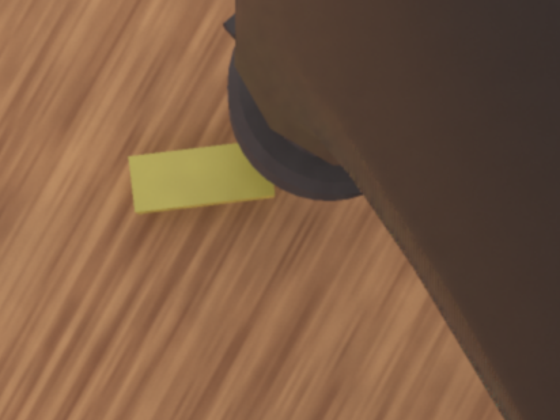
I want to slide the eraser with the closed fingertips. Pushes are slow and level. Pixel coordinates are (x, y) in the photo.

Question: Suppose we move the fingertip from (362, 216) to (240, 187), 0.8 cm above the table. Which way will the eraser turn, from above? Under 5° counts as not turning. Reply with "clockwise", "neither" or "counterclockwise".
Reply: neither
